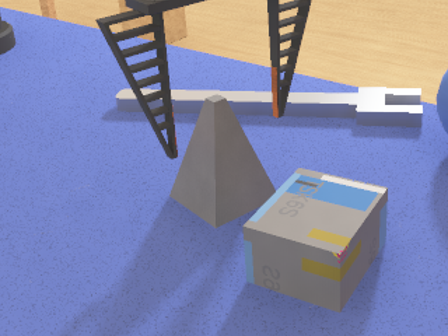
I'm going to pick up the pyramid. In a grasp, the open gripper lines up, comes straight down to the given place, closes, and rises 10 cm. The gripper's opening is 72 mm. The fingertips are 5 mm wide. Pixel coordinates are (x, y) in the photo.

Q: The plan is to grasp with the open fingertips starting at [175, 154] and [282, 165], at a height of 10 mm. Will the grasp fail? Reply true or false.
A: true
